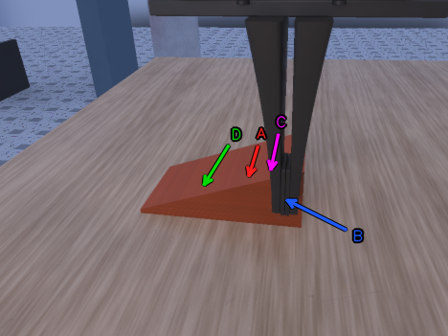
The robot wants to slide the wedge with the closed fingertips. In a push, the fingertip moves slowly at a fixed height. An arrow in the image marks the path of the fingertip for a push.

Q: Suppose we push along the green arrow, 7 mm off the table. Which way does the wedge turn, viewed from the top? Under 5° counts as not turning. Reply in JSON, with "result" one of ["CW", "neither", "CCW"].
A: {"result": "CCW"}
